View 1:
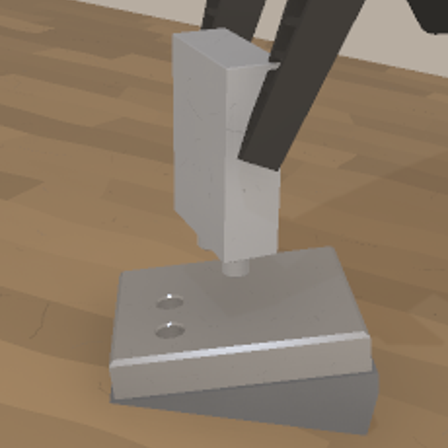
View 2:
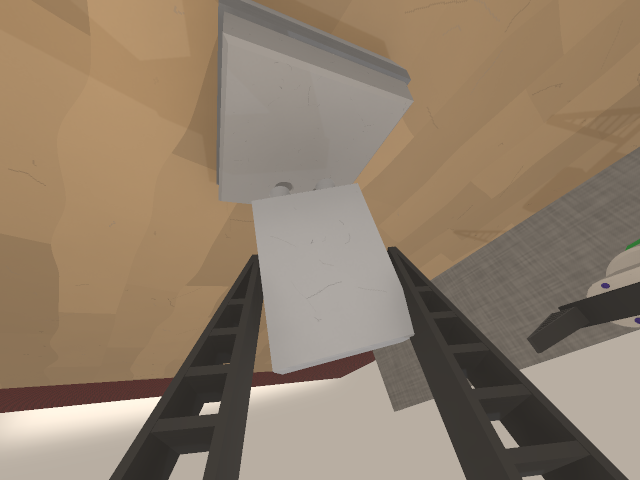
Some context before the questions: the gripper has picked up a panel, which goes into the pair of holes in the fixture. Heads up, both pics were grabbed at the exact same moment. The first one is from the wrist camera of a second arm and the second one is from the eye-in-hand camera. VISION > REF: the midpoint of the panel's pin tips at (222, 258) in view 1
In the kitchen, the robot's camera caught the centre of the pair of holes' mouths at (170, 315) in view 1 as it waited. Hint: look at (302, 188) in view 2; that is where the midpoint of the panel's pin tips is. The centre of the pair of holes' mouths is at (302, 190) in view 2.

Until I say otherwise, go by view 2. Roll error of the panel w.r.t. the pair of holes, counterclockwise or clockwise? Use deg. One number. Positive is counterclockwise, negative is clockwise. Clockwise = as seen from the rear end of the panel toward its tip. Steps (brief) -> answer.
Across its tip, its midline runs from (269, 193) to (333, 183)
Matched to the pair of holes, that would run from (269, 185) to (331, 191)
So it's rolled about 20° counterclockwise
Final answer: 20
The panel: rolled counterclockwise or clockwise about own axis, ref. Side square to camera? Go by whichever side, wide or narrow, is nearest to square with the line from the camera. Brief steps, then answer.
Across its tip, its midline runs from (269, 193) to (333, 183)
Square to the camera, that would run from (270, 196) to (333, 180)
So it's rolled about 8° clockwise
Final answer: clockwise
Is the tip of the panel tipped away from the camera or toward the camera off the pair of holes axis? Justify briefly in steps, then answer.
If it were straight, the panel would be seen about 52° from end-on
It's seen about 47° from end-on
Its rear end leans 52 - 47 = 5° toward the camera, so its tip points away from the camera
Final answer: away
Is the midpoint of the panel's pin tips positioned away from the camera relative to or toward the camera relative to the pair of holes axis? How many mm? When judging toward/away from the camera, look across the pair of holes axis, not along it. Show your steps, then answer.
View 2: tip at (302, 188), pair of holes at (302, 190)
View 1: tip at (222, 258), pair of holes at (170, 315)
Let g be the gap along the axis, d the offset away from view 2's camera, and s the offset to the right in view 2
s ≈ 0.1 mm
In view 2 it looks -1.0 mm out along the axis: 0.79 g + 0.61 d = -1.0
In view 1 it looks 18.8 mm across the axis (right is positive): -0.95 d + 0.32 s = 18.8
Solving: g = 14.0 mm, d = -19.8 mm
Final answer: toward, 19.8 mm
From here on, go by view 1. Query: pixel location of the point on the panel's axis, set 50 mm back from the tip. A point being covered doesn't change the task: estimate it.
(225, 101)
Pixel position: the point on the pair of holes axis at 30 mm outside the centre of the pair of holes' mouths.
(156, 226)
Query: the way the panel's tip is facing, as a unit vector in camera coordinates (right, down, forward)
[0.02, 0.87, 0.49]
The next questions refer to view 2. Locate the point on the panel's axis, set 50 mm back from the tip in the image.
(333, 302)
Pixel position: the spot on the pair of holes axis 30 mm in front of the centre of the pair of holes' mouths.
(308, 242)
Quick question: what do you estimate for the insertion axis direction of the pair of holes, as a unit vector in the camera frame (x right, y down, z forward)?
[-0.14, -0.90, 0.41]
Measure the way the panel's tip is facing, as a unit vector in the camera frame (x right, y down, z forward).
[-0.24, -0.84, 0.48]
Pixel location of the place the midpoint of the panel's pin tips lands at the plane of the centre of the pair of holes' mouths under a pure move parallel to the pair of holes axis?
(299, 163)
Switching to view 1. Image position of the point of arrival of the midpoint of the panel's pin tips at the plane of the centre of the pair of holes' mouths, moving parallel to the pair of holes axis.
(227, 298)
